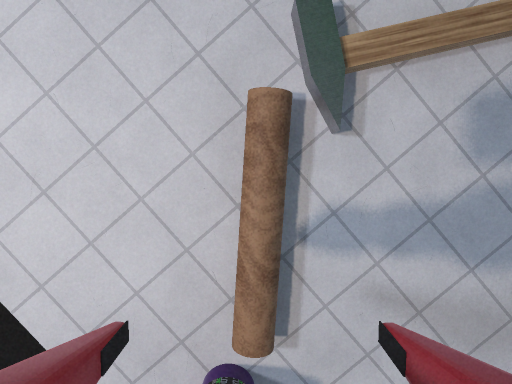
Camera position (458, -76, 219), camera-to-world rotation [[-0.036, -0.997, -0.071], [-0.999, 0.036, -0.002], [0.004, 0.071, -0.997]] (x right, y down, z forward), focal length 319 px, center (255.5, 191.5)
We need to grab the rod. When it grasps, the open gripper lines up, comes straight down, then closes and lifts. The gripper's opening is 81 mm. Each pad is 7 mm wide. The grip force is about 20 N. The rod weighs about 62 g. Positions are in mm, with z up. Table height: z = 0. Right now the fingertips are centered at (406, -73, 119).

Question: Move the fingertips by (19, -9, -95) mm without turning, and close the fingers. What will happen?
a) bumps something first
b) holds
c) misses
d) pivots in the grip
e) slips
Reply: e
